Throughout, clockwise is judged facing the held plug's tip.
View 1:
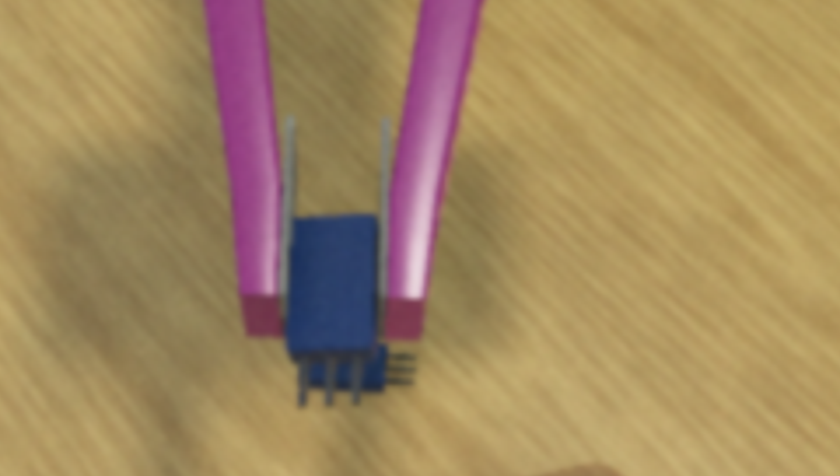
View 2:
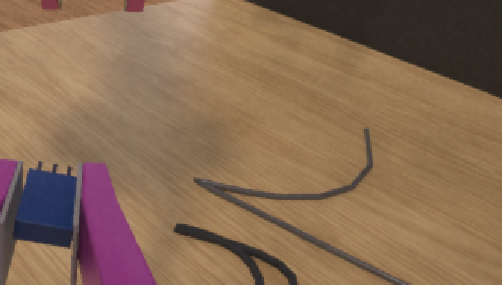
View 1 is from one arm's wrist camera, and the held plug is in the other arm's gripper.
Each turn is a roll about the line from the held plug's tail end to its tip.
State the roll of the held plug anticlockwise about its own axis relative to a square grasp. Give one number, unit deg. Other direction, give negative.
+8.9

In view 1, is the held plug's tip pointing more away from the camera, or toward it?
toward
